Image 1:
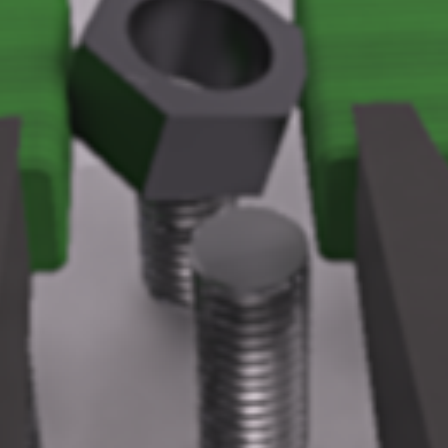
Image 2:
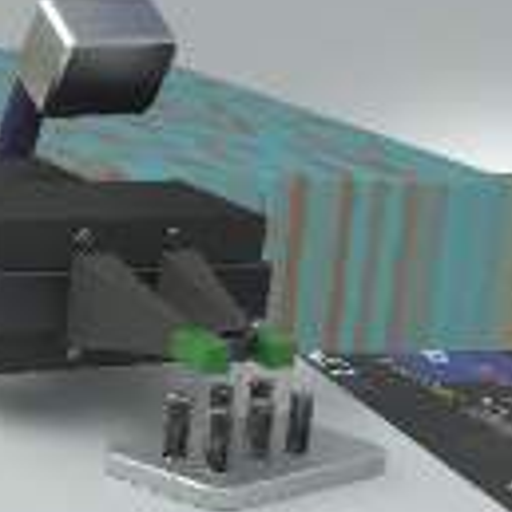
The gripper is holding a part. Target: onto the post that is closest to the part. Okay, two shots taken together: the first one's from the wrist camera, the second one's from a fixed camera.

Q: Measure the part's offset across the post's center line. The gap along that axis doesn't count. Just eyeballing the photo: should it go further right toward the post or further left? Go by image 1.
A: It should go further right.
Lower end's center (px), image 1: (172, 125)
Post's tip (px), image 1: (249, 245)
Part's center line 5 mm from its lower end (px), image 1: (192, 63)
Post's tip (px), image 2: (222, 387)
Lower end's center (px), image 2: (237, 354)
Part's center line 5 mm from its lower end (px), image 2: (235, 339)
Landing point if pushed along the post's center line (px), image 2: (234, 386)
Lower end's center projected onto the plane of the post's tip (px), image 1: (178, 245)

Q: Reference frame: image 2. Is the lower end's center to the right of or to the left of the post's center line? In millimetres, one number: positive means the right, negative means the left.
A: 4

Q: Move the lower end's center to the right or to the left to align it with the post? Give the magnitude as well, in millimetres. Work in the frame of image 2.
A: 4 mm left
